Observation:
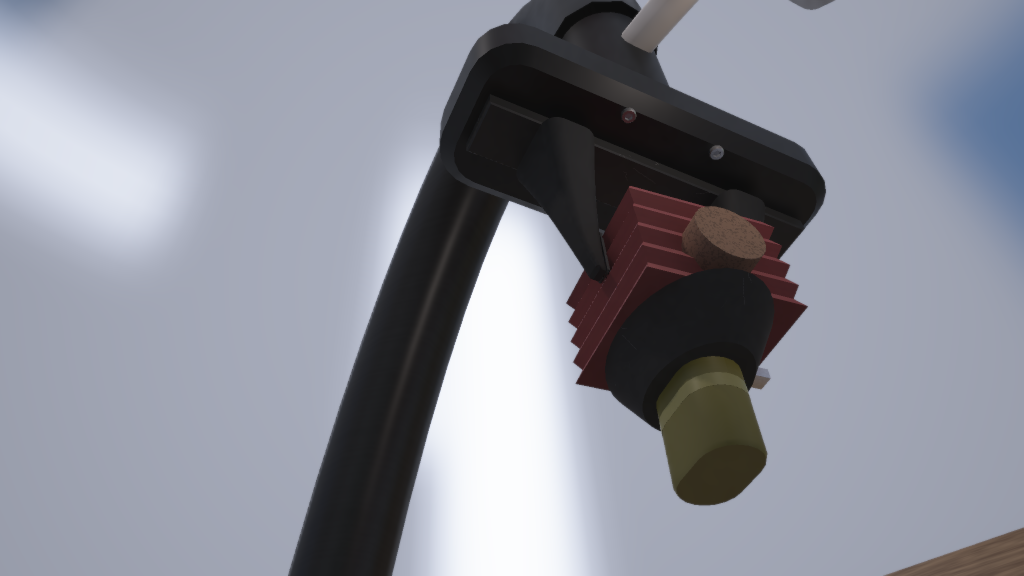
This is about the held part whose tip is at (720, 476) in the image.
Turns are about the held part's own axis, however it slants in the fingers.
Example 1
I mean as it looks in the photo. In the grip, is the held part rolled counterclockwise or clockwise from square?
counterclockwise
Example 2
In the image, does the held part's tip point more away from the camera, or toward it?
toward
